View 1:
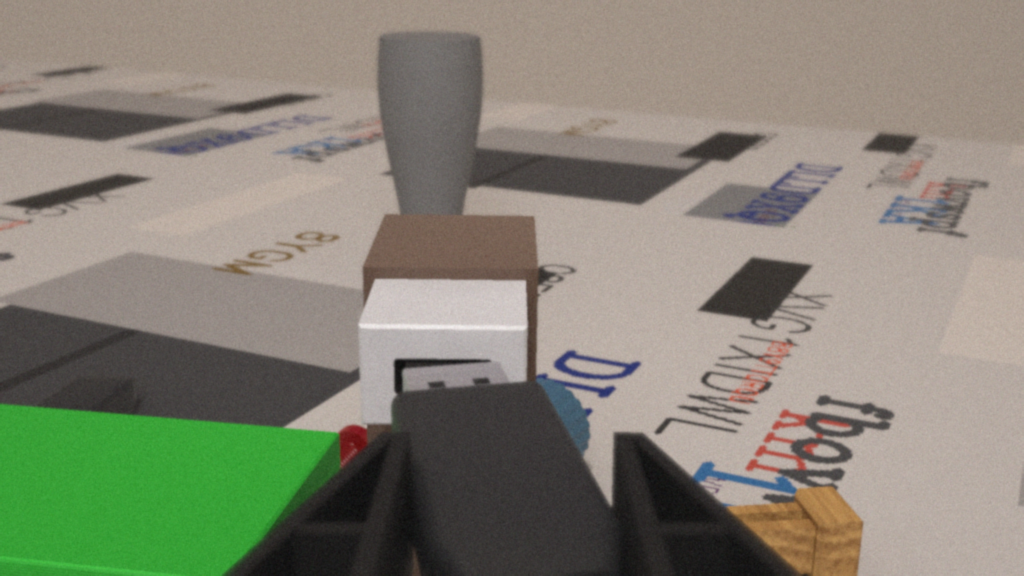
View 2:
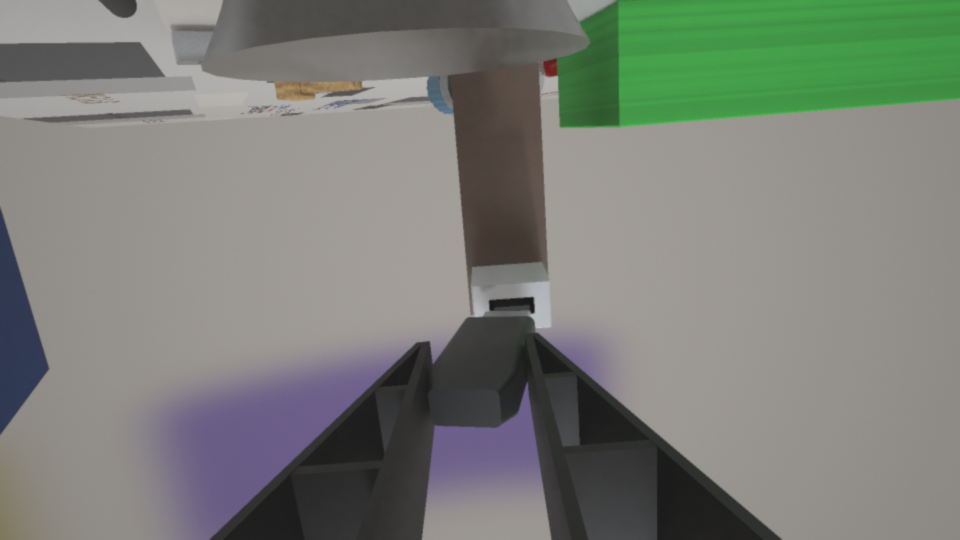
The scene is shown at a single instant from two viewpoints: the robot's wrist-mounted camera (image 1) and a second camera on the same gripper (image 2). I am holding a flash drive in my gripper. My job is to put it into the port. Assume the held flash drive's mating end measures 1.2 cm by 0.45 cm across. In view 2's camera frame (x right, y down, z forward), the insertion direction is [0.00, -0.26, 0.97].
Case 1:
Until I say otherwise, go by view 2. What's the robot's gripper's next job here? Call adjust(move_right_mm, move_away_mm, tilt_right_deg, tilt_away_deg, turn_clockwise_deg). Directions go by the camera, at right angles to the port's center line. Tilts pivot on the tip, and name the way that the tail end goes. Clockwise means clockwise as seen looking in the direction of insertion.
adjust(1.5, -1.4, 12, 3, 1)
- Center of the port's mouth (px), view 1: [443, 376]
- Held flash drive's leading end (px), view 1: [451, 381]
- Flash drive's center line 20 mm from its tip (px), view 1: [481, 456]
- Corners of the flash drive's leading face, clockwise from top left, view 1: [402, 368], [500, 360], [500, 394], [403, 402]
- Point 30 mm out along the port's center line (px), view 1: [426, 486]
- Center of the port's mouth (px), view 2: [511, 306]
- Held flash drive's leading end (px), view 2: [508, 318]
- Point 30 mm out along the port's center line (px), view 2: [519, 351]
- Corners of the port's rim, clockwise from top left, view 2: [488, 299], [534, 296], [535, 313], [489, 316]
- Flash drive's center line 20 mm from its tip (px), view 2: [494, 347]
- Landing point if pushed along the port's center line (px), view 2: [507, 312]
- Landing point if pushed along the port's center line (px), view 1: [453, 365]
